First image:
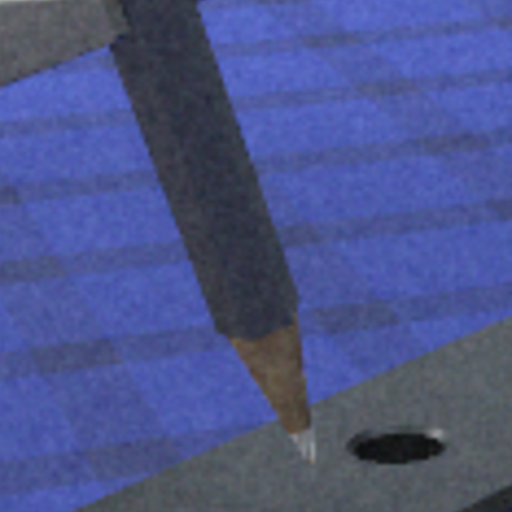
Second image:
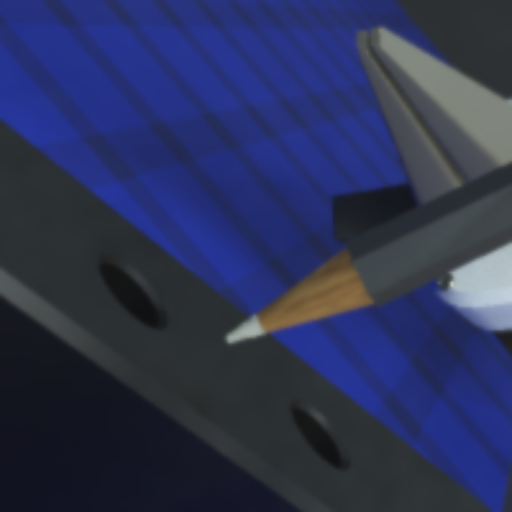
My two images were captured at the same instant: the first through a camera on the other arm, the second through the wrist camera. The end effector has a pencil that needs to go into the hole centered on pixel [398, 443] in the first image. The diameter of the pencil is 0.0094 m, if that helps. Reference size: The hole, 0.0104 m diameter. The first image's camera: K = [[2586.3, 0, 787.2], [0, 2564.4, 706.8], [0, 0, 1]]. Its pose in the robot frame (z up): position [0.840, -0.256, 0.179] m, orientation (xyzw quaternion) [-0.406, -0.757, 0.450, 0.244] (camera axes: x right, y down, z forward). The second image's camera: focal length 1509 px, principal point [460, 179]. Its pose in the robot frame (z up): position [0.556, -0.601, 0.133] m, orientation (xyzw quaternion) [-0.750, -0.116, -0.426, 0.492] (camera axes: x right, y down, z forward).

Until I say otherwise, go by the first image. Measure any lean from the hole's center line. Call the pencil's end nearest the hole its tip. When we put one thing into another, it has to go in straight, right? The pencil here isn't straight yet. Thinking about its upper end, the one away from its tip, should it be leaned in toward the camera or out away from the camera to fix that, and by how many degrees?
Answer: Out away from the camera, 12 degrees.
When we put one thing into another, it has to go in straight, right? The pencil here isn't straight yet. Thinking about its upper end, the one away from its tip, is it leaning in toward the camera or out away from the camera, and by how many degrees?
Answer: In toward the camera, 12 degrees.
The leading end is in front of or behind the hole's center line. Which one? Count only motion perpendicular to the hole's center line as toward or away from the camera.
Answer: In front
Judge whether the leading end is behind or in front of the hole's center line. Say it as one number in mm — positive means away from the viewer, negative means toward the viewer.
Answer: -9.9
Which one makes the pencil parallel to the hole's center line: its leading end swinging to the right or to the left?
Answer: Left
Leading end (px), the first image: [311, 460]
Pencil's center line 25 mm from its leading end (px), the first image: [241, 268]
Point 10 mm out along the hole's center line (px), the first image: [392, 361]
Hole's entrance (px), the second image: [133, 291]
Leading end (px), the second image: [227, 339]
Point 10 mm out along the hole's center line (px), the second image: [192, 240]
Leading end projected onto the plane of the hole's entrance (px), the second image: [212, 352]
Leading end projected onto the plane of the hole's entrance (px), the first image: [313, 483]
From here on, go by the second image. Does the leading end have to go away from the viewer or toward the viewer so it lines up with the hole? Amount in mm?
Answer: Toward, 6.5 mm
